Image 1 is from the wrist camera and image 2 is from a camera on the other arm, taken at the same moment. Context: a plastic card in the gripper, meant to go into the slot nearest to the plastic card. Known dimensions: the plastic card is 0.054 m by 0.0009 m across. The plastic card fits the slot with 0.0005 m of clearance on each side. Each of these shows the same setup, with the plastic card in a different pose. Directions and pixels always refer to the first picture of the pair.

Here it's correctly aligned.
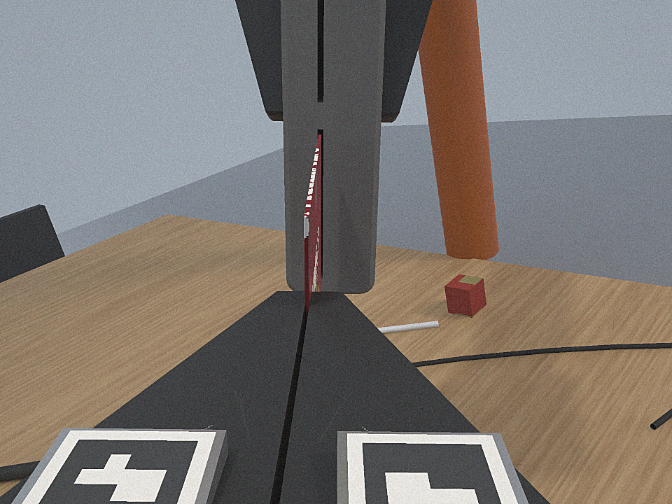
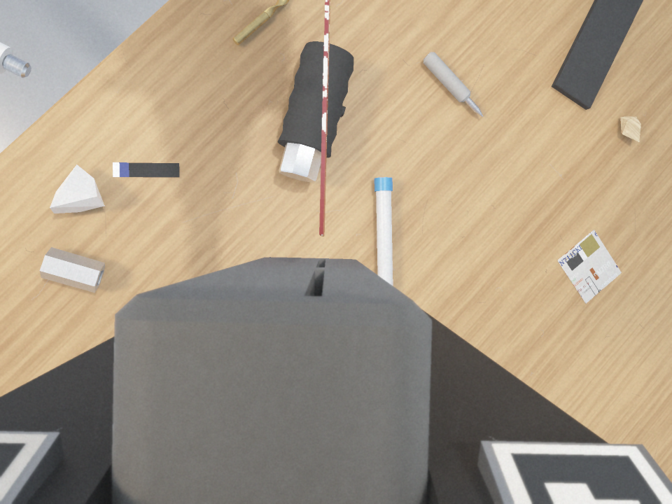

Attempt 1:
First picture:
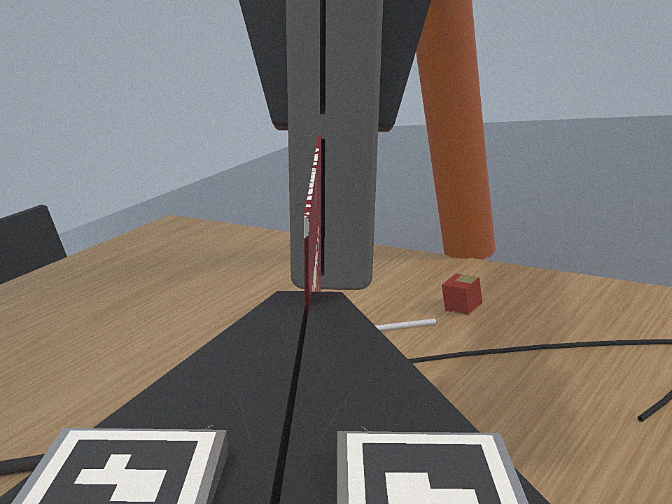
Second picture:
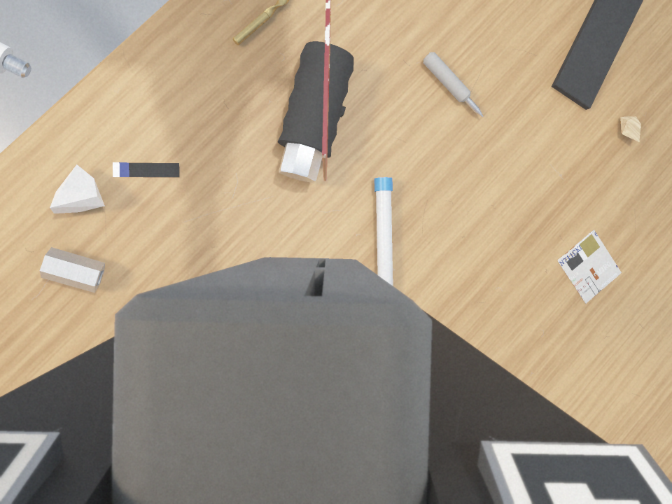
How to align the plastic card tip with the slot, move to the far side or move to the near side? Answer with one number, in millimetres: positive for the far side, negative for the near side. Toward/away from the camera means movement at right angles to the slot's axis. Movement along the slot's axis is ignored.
6
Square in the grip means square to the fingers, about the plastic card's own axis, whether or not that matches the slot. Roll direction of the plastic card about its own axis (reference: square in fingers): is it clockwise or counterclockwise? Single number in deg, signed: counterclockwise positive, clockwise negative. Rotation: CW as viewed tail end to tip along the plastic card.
0.0
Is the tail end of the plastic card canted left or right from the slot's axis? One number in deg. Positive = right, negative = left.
0.0
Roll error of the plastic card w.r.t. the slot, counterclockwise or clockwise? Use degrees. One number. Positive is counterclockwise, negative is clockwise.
0.0
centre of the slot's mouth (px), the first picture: (322, 210)
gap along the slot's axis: 24 mm

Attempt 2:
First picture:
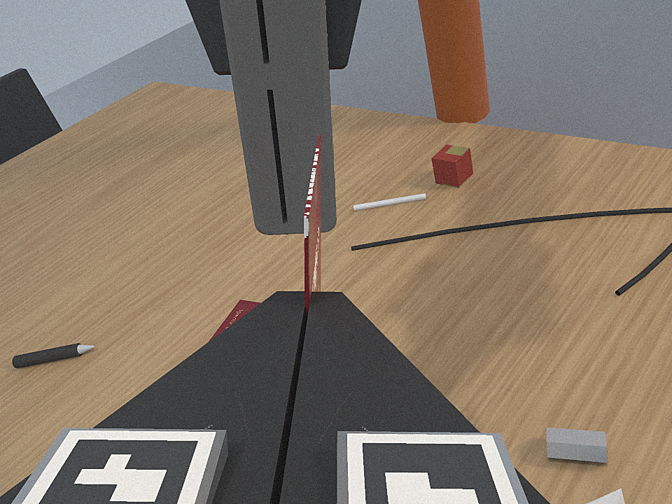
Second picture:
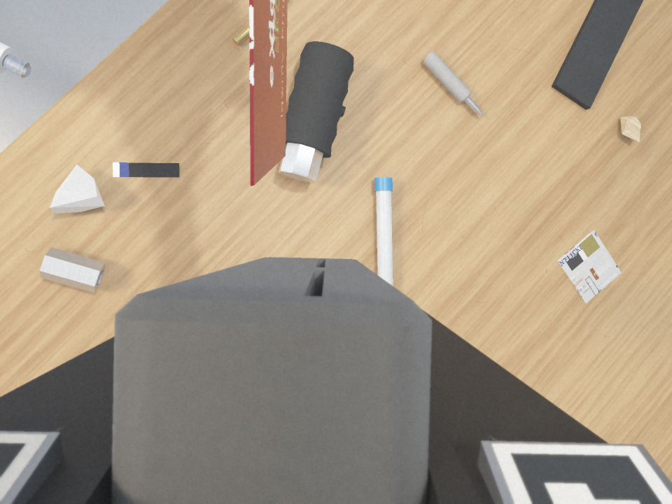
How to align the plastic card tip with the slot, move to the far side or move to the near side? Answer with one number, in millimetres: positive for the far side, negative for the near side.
-5
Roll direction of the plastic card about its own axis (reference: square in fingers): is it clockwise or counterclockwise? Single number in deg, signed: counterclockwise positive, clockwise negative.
0.0
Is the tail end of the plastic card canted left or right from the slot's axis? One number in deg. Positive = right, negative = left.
-2.7
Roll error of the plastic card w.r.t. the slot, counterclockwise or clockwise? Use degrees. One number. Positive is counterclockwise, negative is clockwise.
-3.4
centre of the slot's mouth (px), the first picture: (278, 162)
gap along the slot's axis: 25 mm

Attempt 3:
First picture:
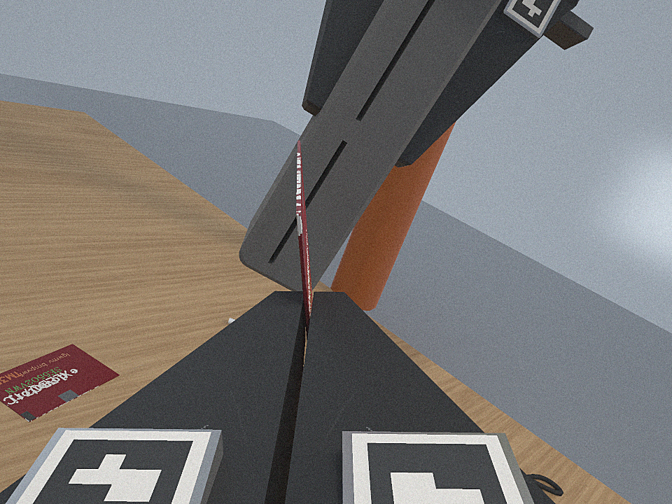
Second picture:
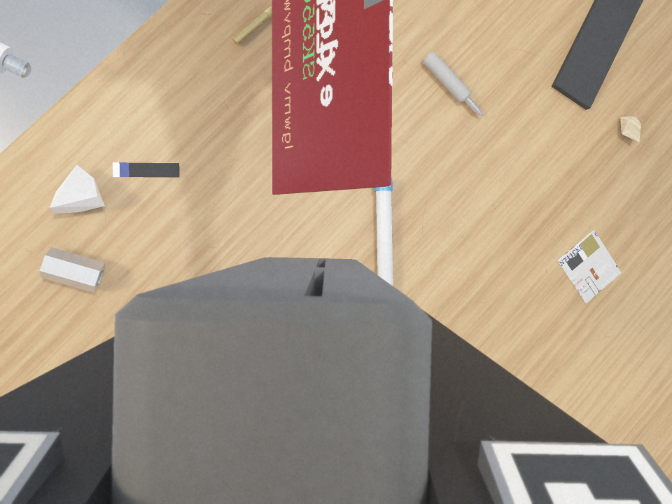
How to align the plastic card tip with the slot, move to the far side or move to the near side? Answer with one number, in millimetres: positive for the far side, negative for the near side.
0
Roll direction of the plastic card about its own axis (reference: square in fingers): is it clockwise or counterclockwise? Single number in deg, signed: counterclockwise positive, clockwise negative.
4.0
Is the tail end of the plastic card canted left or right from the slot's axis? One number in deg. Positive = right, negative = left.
1.9
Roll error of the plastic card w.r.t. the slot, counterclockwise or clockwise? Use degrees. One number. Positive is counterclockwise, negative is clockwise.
34.7
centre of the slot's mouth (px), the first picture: (306, 204)
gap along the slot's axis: 19 mm

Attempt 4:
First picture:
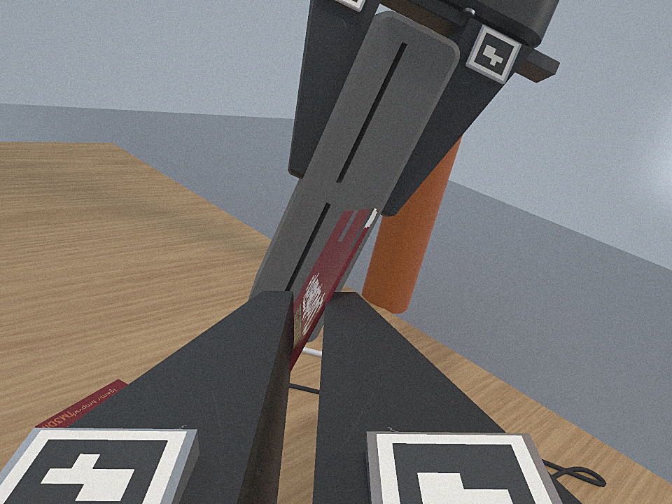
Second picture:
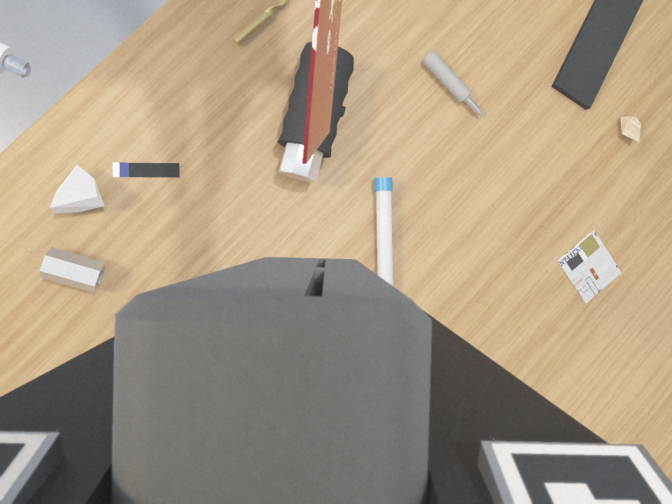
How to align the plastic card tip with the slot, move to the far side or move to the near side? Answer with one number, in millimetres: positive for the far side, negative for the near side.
7
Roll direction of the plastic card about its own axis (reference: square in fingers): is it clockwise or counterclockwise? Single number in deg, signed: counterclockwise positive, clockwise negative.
-27.8
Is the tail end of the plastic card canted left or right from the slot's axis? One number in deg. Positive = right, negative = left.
0.9
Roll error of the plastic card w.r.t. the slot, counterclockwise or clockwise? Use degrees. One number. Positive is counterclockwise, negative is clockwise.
-4.3
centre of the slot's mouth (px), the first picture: (300, 263)
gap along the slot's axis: 30 mm
